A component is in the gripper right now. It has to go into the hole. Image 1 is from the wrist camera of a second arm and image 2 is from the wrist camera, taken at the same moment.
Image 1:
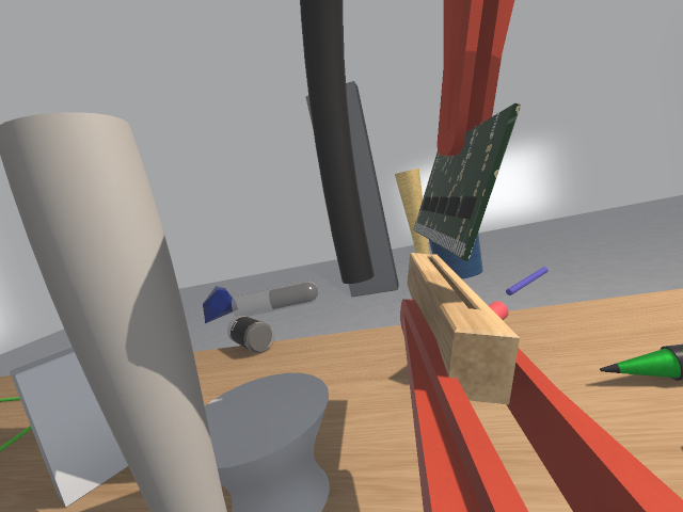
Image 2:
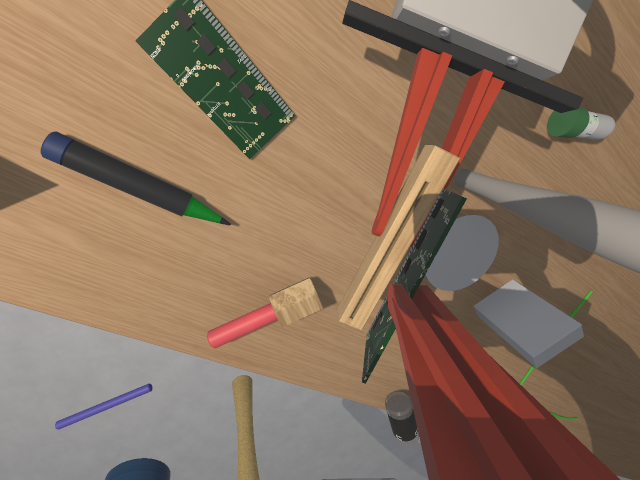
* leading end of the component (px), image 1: [432, 241]
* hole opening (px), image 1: [444, 273]
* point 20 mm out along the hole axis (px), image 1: [450, 218]
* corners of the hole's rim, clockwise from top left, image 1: [426, 255], [431, 255], [476, 307], [468, 306]
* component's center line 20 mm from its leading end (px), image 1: [449, 185]
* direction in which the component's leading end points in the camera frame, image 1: [-0.26, 0.95, 0.17]
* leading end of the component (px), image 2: [403, 267]
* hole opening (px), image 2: [387, 255]
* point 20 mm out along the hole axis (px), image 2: [396, 270]
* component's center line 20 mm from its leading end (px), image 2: [406, 281]
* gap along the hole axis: 11.7 mm
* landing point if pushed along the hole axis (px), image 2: [397, 258]
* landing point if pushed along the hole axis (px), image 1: [428, 273]

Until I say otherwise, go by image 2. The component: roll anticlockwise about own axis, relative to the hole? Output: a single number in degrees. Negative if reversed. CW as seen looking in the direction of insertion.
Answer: 3

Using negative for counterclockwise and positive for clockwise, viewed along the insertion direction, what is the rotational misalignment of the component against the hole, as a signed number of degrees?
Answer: -3°

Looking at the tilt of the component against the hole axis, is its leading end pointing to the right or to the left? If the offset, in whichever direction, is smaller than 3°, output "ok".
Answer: right

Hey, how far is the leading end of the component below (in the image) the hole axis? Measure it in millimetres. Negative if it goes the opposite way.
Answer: 1.8

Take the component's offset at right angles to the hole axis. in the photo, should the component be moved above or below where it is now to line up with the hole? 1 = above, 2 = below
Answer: 1

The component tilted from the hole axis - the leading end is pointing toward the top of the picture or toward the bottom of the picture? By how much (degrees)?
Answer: 4° down

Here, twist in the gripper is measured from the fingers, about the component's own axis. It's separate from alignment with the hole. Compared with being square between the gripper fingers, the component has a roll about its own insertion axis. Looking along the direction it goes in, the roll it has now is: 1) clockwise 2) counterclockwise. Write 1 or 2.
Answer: 1

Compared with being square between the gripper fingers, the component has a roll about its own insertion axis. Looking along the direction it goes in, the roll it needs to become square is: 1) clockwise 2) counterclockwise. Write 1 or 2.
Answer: 2
